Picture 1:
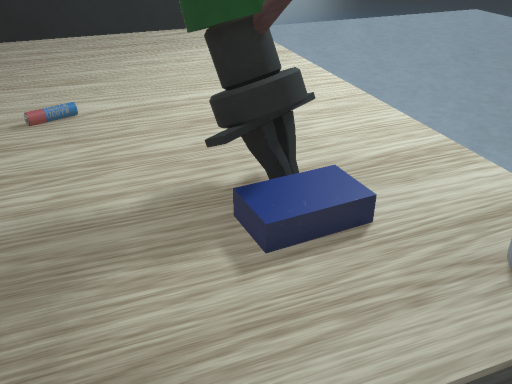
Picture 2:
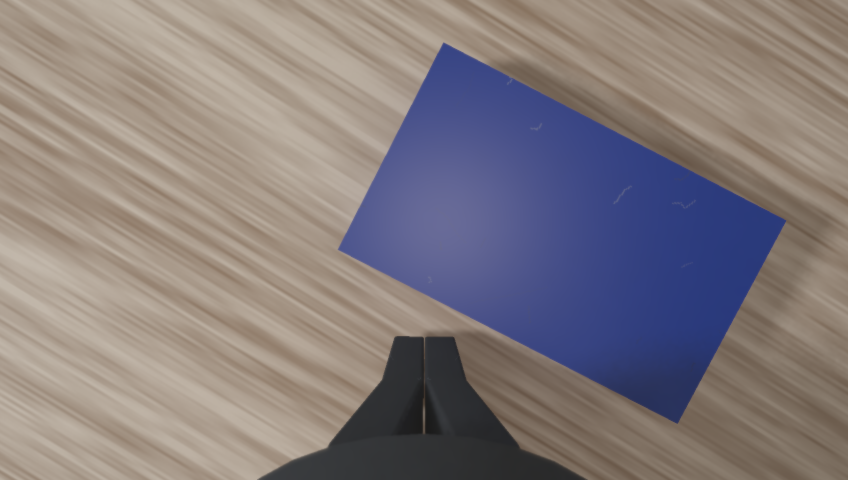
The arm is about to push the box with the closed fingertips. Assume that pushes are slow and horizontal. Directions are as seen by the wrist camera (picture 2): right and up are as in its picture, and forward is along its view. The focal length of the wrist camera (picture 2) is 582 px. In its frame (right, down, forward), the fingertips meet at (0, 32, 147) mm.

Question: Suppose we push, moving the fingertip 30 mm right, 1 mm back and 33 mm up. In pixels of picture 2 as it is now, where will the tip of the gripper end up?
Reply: (545, 235)

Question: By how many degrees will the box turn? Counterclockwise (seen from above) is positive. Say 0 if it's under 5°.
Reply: 0
